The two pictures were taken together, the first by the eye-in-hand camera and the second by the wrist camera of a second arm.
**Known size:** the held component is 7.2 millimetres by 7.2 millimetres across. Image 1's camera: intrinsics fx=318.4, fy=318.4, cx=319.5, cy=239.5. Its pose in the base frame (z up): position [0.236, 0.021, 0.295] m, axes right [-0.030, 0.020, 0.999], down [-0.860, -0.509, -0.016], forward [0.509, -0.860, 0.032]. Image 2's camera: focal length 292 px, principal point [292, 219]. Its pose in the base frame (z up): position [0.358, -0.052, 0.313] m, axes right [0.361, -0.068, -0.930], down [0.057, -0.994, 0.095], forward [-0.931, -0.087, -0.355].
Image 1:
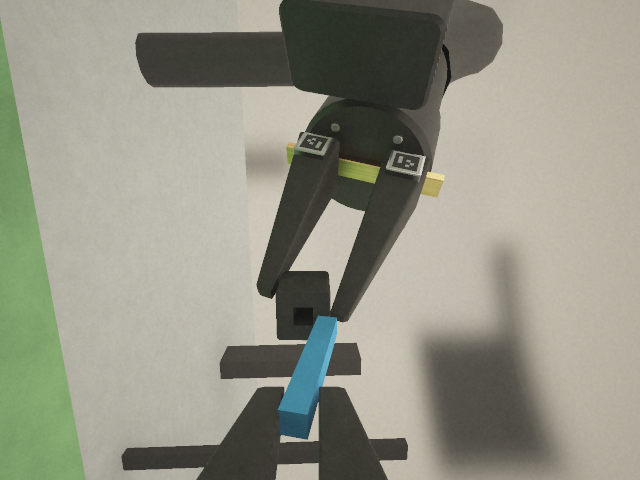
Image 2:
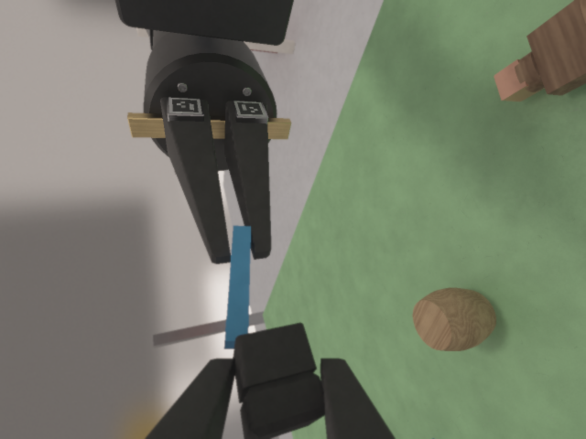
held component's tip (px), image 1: [327, 325]
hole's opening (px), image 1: [303, 316]
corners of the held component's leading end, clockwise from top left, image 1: [318, 315], [337, 317], [336, 334], [317, 332]
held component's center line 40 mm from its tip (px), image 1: [299, 404]
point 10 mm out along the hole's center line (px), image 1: [301, 330]
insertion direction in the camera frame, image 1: [0.00, -0.25, 0.97]
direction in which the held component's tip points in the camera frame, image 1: [0.20, -0.25, 0.95]
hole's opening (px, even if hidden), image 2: [266, 340]
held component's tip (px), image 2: [235, 345]
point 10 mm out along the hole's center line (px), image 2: [260, 310]
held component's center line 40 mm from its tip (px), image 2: [240, 243]
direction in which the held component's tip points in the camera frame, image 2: [0.08, 0.74, -0.67]
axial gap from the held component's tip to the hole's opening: 1.5 mm
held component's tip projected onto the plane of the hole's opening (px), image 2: [236, 350]
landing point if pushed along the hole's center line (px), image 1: [327, 323]
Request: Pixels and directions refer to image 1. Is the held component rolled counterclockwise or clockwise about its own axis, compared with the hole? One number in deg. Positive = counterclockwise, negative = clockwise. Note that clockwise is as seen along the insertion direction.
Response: 0
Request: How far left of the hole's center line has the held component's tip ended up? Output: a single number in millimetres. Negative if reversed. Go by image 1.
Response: -9.2
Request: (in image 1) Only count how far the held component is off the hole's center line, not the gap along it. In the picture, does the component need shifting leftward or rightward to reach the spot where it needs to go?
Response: It needs shifting leftward.
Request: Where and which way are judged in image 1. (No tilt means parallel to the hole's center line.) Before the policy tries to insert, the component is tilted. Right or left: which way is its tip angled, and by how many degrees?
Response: Right, 12 degrees
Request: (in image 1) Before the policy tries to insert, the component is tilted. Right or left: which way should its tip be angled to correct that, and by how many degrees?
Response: Left, 12 degrees
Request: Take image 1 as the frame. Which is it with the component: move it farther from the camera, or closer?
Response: Move it closer to the camera, 2.5 mm.
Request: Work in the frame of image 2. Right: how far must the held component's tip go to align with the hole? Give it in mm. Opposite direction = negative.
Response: 9.5
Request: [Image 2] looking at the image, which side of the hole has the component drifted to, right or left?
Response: left
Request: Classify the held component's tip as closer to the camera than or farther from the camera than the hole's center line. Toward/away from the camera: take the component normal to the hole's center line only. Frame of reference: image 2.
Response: farther
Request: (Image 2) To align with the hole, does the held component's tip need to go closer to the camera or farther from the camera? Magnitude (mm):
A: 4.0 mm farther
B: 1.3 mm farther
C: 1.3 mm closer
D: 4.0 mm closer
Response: C
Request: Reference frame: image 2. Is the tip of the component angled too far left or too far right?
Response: Too far left
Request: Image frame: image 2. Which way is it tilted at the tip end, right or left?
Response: left
